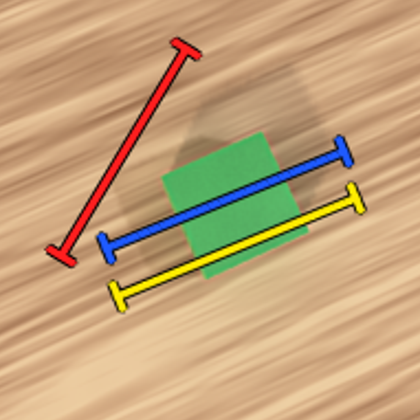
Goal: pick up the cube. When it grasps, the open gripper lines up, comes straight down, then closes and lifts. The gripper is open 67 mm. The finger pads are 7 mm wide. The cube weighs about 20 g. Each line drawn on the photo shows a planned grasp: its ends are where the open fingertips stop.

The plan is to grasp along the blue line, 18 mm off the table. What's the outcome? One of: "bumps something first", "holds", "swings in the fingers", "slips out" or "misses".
holds
